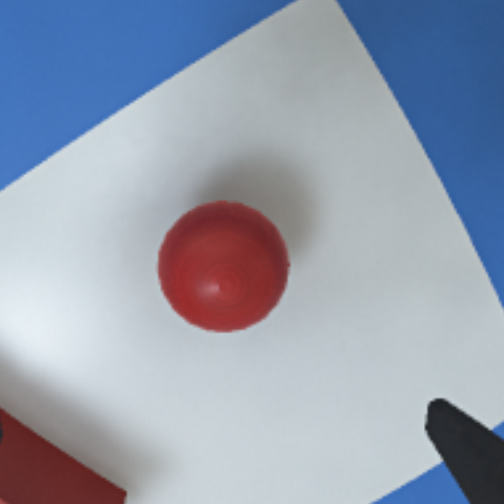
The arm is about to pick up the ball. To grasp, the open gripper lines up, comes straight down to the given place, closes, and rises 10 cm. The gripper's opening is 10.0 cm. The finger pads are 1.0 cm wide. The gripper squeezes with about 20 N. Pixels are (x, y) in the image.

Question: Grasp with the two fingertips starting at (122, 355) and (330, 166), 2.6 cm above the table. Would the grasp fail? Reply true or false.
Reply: false
